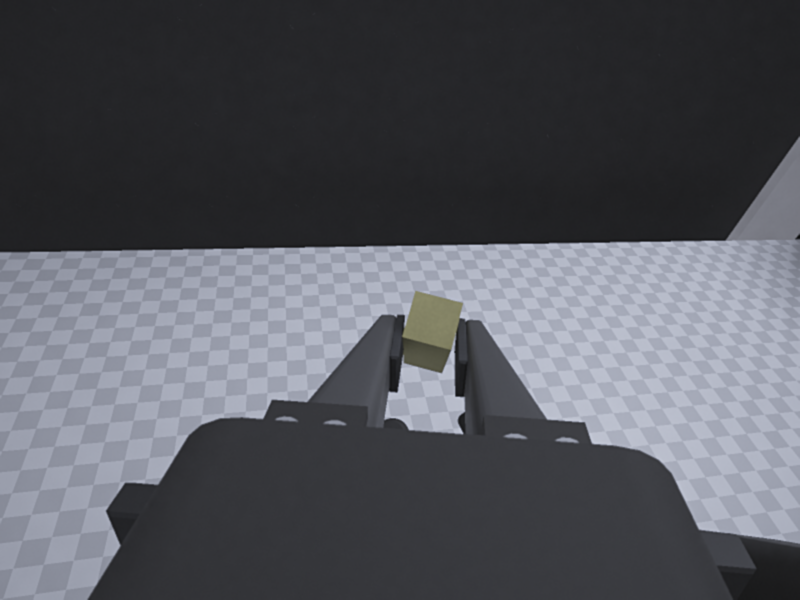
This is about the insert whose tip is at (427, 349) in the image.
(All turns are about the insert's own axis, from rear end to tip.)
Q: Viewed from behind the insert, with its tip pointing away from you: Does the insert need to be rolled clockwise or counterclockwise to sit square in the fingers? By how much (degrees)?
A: 11° counterclockwise

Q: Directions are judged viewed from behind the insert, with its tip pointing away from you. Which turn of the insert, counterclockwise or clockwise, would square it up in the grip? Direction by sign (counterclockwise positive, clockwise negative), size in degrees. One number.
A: 11

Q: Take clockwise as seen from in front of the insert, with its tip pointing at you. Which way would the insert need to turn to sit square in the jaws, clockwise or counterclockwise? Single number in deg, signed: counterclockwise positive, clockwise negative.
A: -11

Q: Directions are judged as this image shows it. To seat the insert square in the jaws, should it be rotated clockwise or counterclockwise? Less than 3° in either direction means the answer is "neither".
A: counterclockwise
